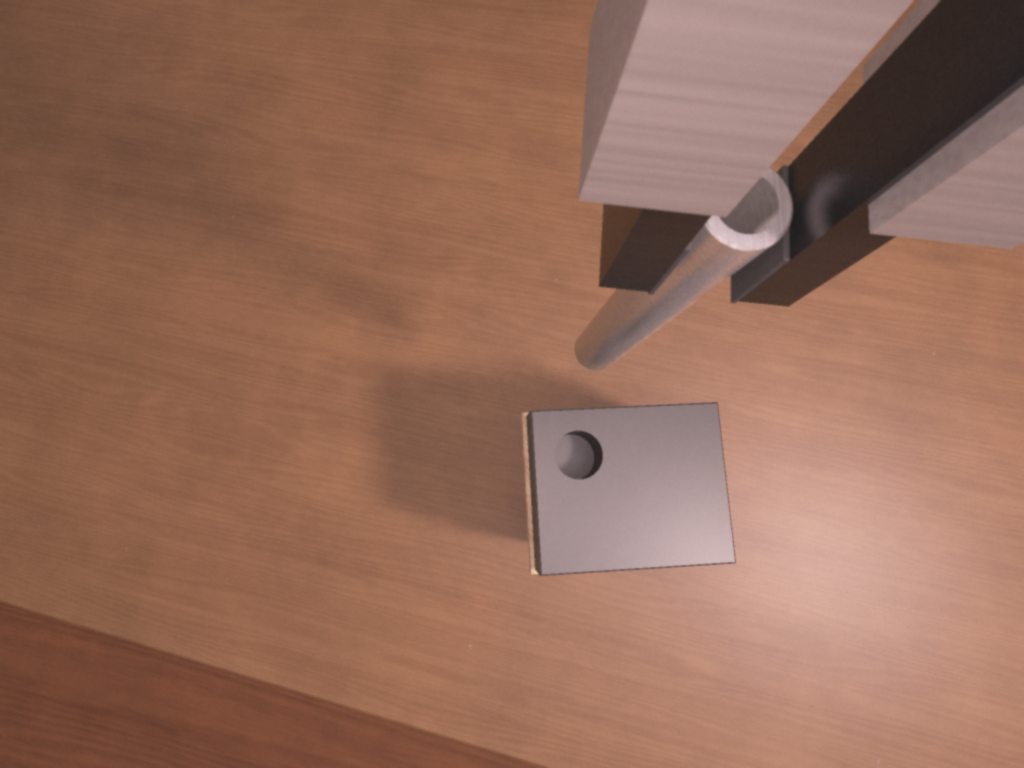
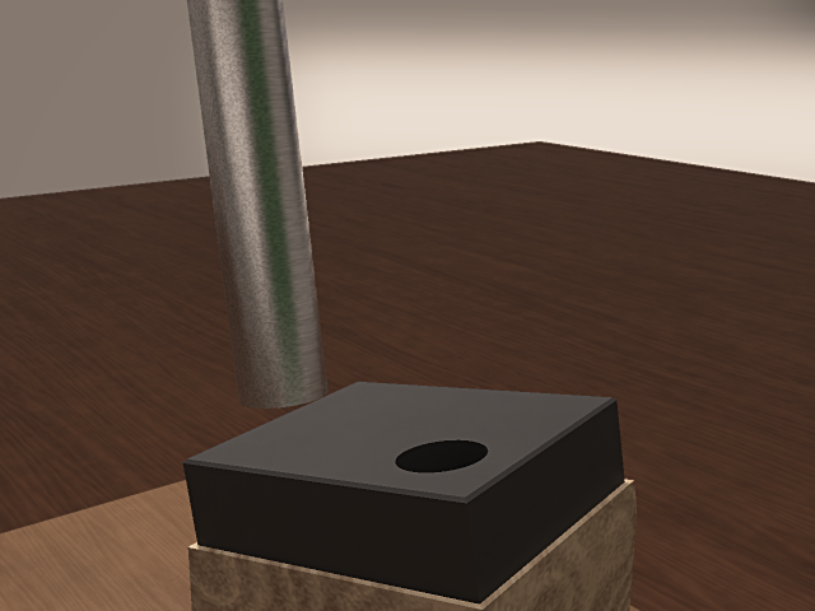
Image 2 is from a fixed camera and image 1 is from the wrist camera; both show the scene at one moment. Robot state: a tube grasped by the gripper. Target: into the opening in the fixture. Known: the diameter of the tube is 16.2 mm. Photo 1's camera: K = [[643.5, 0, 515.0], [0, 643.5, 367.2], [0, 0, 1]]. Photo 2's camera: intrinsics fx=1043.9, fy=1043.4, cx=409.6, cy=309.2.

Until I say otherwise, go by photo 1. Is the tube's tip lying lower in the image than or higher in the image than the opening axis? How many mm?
higher, 38.5 mm
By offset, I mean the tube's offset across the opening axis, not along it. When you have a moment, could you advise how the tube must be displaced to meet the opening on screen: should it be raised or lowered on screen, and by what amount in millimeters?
Lowered, 38.5 mm
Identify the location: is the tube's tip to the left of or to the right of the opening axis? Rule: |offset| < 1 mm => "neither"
right
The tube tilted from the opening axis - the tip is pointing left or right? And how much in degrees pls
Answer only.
0 degrees
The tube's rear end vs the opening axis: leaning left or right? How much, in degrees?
0 degrees
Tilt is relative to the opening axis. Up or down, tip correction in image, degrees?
Down 2°
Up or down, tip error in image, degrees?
Up 2°
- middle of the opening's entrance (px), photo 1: (578, 454)
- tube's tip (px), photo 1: (595, 349)
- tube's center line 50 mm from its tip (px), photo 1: (625, 320)
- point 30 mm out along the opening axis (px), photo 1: (592, 450)
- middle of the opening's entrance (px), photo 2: (441, 455)
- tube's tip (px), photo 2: (283, 396)
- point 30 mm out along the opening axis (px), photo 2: (423, 318)
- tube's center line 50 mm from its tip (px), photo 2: (249, 119)
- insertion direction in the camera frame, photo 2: [0.13, 0.97, 0.19]
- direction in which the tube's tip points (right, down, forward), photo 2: [0.10, 0.98, 0.16]
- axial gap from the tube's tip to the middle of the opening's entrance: 24.5 mm
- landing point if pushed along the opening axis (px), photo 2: (303, 522)
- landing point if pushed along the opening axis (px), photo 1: (584, 362)
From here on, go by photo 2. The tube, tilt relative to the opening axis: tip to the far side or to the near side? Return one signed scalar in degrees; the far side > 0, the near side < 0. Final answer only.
-1
